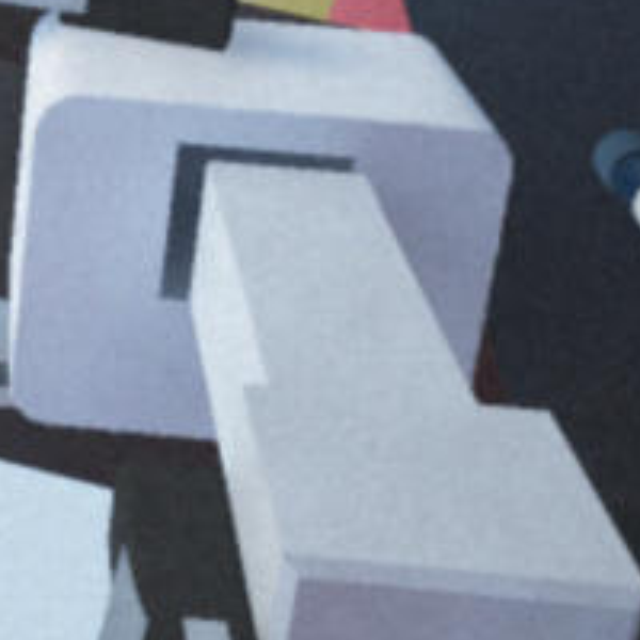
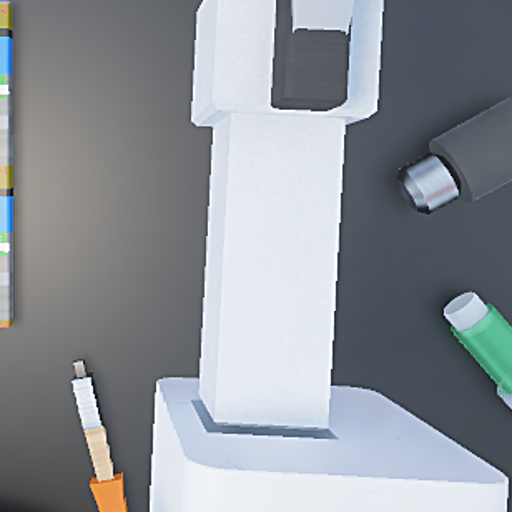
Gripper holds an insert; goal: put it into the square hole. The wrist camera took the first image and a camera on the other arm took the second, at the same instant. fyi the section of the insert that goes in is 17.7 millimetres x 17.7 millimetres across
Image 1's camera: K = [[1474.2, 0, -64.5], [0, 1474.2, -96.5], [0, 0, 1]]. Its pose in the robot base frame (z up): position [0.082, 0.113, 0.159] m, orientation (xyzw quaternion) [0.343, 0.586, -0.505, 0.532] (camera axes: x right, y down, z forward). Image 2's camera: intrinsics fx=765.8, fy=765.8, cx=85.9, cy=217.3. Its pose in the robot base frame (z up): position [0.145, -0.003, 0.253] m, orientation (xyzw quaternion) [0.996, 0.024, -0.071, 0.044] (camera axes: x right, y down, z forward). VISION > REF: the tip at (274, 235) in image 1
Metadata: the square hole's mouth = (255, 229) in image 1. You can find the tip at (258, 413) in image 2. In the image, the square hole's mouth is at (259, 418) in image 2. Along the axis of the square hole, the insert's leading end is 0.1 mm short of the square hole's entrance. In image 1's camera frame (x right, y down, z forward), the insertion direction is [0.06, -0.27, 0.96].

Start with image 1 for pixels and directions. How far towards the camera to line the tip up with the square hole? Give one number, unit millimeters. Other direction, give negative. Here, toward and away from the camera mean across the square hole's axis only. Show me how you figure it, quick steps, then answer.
Image 1: tip at (274, 235), square hole at (255, 229)
Image 2: tip at (258, 413), square hole at (259, 418)
Let g be the gap along the axis, d the offset away from image 1's camera, and s the offset to the right in image 1
s ≈ 2.0 mm
In image 1 it looks 1.2 mm out along the axis: 0.49 g + 0.87 d - 0.01 s = 1.2
In image 2 it looks 0.7 mm out along the axis: 0.97 g + 0.15 d + 0.2 s = 0.7
Solving: g = 0.1 mm, d = 1.3 mm
Answer: 1.3

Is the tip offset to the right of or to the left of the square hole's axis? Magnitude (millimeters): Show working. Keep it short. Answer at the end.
Tip at (274, 235), square hole at (255, 229)
Gap along the axis ≈ 0.1 mm
Pushed straight in, it lands at (274, 234)
Its miss has a component of 17.1 px to the right
Scale that way ≈ 8.73 px/mm
Offset = 17.1 / 8.73 = 2.0 mm
Answer: Right, 2.0 mm

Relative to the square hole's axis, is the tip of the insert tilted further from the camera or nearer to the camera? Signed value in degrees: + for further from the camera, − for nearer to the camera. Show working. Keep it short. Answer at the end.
Tip at (274, 235)
50 mm back along its center line: (372, 528)
If it were straight, that would be at (372, 528)
The difference has a component of 0.0 px nearer to the camera
At about 10.26 px/mm, that's 0.0 / 10.26 = 0.0 mm
Its rear end leans asin(0.0 / 50) = 0° that way
Answer: 0
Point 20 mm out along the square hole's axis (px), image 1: (284, 323)
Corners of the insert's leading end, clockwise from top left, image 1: (211, 163), (357, 176), (336, 304), (194, 291)
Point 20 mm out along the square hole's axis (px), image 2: (265, 296)
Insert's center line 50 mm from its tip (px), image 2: (275, 114)
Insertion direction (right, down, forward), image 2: [-0.05, 1.00, 0.01]
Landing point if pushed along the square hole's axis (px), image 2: (258, 414)

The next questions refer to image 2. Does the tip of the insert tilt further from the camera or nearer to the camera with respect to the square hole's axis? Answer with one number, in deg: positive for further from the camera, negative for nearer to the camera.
0
